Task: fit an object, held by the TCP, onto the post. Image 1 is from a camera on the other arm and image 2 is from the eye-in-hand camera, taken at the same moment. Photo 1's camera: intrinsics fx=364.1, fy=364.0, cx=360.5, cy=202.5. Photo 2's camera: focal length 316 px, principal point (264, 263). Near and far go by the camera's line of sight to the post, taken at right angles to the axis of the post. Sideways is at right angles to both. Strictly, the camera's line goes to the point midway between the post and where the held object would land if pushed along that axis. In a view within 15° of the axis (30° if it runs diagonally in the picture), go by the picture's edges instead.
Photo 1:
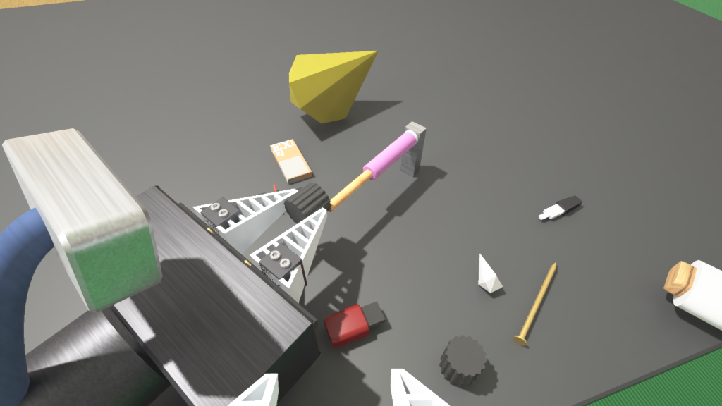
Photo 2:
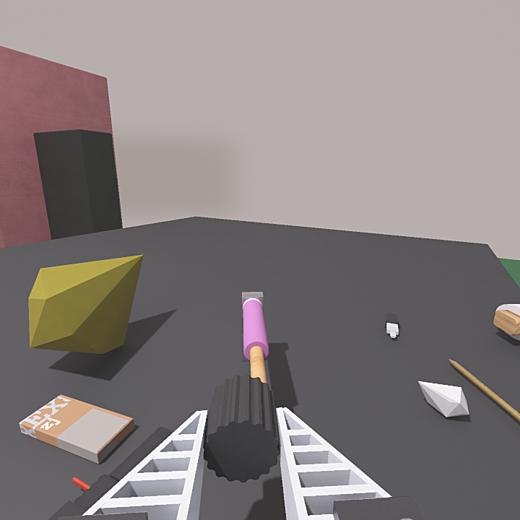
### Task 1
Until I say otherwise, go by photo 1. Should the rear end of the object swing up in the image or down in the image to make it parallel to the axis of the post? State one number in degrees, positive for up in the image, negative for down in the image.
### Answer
-1
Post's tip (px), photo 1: (328, 208)
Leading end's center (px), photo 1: (319, 196)
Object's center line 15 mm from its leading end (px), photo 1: (303, 208)
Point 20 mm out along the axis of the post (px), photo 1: (307, 225)
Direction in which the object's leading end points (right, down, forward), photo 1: [0.66, -0.56, 0.50]
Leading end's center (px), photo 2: (243, 401)
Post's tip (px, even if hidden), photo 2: (262, 417)
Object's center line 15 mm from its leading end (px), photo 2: (242, 434)
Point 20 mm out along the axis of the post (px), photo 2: (266, 465)
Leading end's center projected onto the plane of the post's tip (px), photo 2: (243, 400)
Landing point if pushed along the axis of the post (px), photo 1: (319, 195)
